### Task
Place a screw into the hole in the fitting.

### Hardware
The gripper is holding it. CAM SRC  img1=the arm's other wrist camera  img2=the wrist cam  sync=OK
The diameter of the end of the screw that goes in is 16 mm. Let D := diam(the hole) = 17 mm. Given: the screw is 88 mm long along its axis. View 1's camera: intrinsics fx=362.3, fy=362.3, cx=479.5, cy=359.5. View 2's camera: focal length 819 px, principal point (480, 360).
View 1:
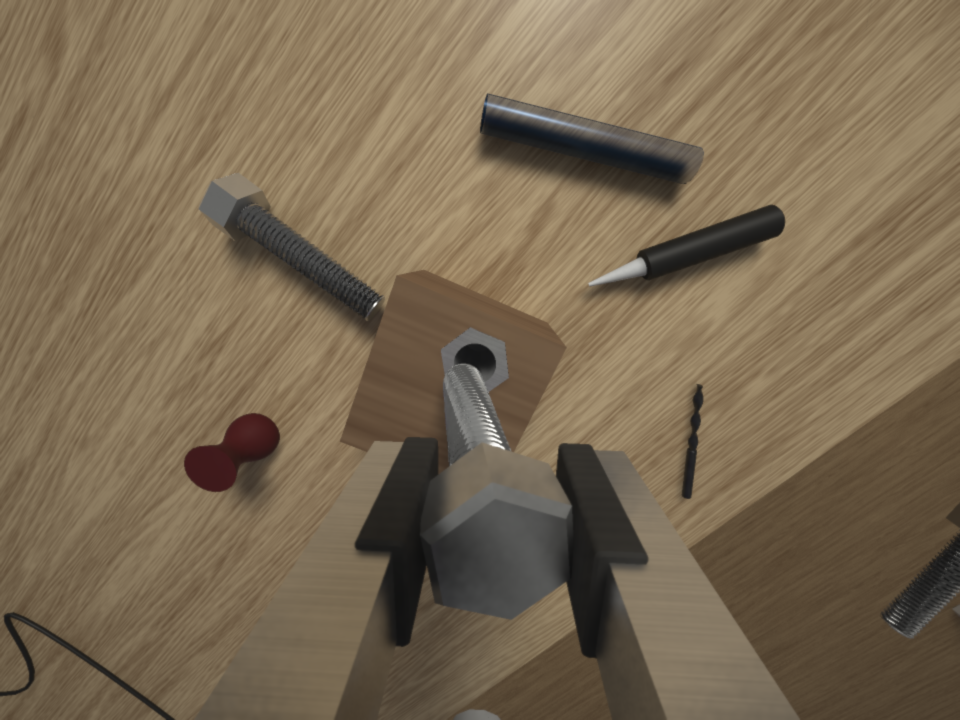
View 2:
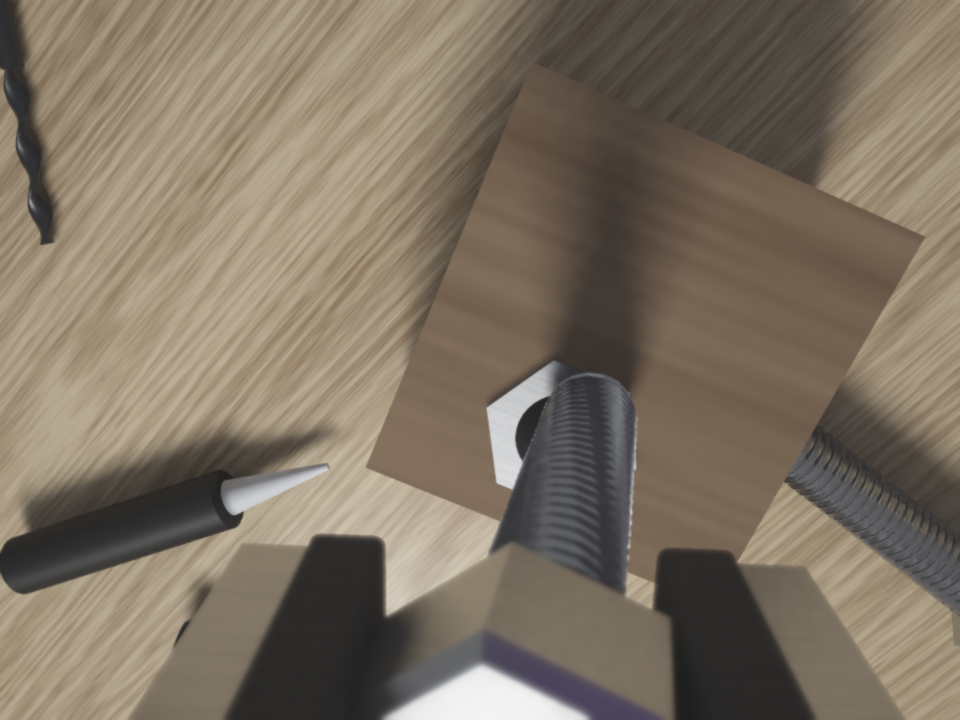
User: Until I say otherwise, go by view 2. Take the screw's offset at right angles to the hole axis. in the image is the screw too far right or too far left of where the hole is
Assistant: too far right
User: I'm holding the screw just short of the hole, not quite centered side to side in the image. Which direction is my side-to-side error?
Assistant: Rightward.
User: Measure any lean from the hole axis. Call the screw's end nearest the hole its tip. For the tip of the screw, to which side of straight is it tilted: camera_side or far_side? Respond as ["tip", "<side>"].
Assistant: ["tip", "far_side"]
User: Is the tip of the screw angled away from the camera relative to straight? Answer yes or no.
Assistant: yes
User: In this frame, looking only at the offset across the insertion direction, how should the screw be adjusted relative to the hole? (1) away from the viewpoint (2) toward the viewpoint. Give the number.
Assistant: 1
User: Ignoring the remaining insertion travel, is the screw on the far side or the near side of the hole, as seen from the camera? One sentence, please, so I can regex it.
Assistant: It is on the near side.
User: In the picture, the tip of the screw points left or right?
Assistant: right
